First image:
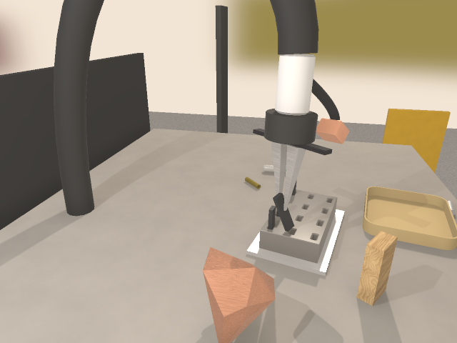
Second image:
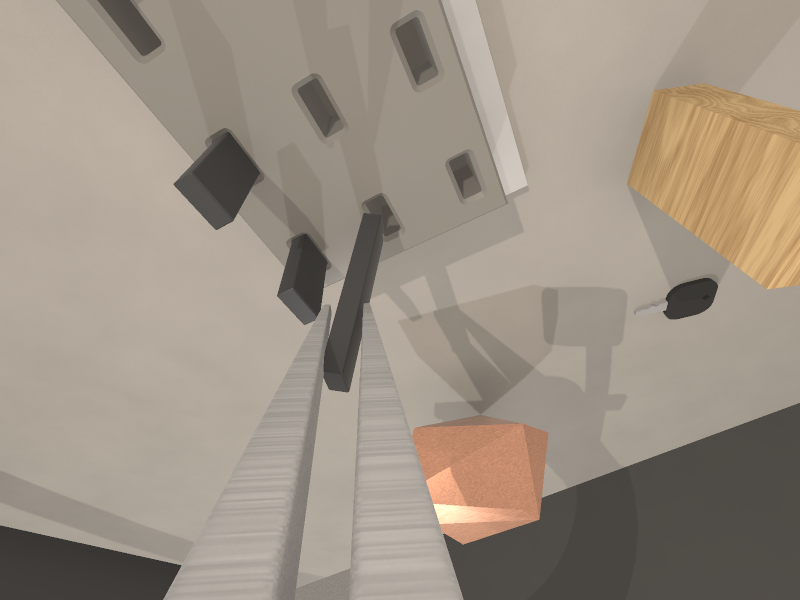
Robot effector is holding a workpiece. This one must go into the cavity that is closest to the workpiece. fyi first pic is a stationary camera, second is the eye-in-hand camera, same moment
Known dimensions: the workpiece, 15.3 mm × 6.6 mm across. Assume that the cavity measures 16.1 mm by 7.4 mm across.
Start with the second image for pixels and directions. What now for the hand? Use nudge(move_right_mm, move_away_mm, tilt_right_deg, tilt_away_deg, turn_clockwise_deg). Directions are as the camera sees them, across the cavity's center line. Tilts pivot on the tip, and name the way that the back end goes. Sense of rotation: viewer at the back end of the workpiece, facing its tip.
nudge(4.0, -1.7, 13, -18, -27)

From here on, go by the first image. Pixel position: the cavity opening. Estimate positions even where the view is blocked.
(292, 231)

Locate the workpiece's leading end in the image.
(289, 228)

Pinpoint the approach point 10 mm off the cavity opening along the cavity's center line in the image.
(292, 225)

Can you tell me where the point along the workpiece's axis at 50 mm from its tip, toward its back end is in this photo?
(279, 201)

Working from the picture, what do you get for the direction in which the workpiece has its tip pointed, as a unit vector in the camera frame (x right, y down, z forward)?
[0.36, 0.85, 0.38]

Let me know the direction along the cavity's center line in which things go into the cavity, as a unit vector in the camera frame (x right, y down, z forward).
[0.00, 0.92, 0.39]

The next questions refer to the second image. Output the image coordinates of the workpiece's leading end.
(373, 228)

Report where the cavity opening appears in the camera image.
(383, 218)

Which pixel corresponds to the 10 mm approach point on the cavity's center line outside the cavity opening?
(385, 231)

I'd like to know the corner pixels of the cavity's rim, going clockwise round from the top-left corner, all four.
(364, 205), (382, 196), (402, 231), (385, 239)

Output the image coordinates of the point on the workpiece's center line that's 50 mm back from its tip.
(343, 349)

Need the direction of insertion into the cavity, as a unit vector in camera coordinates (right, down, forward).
[-0.07, -0.63, 0.77]

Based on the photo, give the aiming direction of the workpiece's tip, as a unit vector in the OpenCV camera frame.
[0.15, -0.83, 0.54]

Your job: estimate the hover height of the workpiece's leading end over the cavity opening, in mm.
3.8 mm

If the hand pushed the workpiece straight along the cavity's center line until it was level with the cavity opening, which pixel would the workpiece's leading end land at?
(373, 223)

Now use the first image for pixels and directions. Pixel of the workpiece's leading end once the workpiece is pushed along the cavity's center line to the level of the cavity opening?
(289, 230)

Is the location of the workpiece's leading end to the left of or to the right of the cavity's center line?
Left

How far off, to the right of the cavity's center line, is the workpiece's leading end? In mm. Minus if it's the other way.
-4.2
